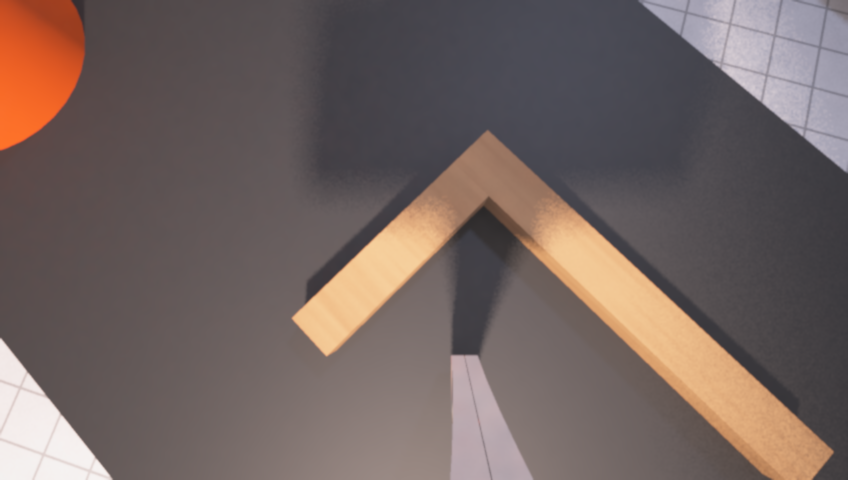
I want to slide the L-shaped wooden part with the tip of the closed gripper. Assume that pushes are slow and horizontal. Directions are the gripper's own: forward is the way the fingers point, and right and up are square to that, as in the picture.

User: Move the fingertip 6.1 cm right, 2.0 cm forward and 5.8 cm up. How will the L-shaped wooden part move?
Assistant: It slides along with almost no turn.

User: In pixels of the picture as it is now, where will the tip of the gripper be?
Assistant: (654, 171)
